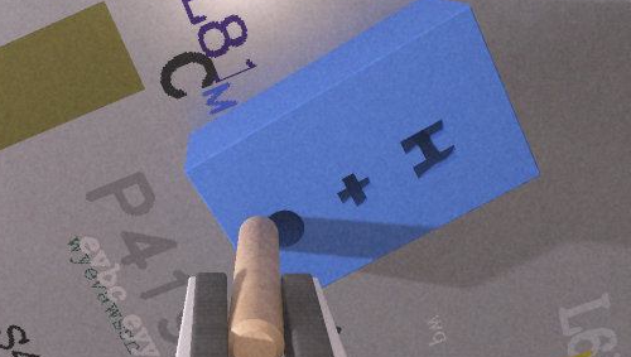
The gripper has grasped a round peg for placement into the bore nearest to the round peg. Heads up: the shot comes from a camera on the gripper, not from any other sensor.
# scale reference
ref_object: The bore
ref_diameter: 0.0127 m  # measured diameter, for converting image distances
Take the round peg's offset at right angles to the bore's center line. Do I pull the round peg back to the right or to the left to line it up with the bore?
right

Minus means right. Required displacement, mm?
-8.0 mm

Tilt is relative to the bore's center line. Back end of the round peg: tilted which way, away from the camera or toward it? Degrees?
Toward the camera, 6°

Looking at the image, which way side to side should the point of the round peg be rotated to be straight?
Left
